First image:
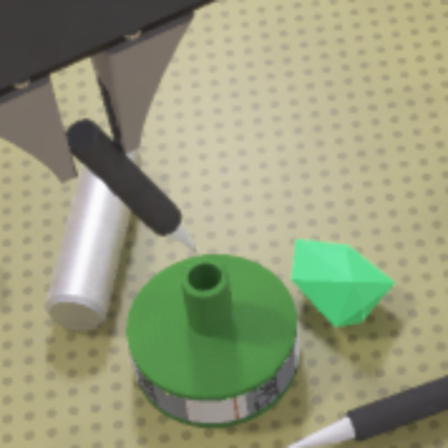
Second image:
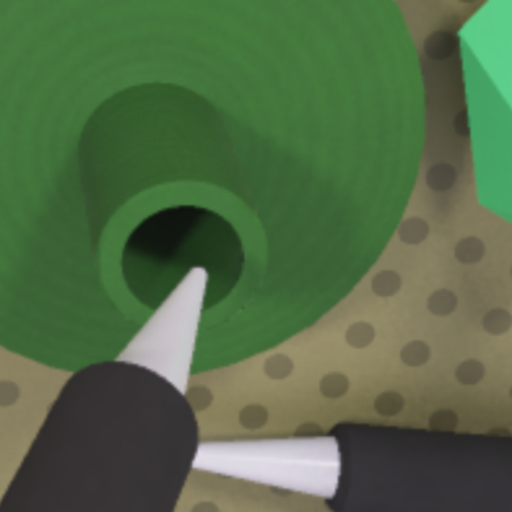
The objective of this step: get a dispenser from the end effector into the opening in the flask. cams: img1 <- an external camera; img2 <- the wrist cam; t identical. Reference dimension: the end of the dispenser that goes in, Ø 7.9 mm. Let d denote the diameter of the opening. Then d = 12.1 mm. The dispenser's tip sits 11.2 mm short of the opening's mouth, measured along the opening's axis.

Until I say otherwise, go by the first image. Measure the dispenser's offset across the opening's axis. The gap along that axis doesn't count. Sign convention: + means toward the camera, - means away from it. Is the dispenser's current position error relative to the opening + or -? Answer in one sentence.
The error is -.
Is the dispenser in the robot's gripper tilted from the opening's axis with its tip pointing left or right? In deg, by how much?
Right, 19°
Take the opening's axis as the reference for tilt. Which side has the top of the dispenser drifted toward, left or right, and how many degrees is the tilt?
Left, 19°
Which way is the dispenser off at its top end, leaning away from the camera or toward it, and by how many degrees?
Toward the camera, 8°
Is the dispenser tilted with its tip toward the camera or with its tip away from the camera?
It's tilted 8° with its tip away from the camera.
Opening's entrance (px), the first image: (204, 277)
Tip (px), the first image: (195, 249)
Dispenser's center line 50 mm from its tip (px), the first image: (134, 188)
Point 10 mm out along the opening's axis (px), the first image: (201, 260)
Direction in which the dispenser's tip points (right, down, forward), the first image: [0.35, 0.43, 0.83]
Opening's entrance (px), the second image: (182, 260)
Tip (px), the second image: (198, 274)
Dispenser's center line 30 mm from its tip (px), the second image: (109, 461)
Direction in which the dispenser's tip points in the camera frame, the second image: [0.32, -0.34, 0.88]
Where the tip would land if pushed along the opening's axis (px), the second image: (182, 219)
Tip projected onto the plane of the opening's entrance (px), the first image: (198, 268)
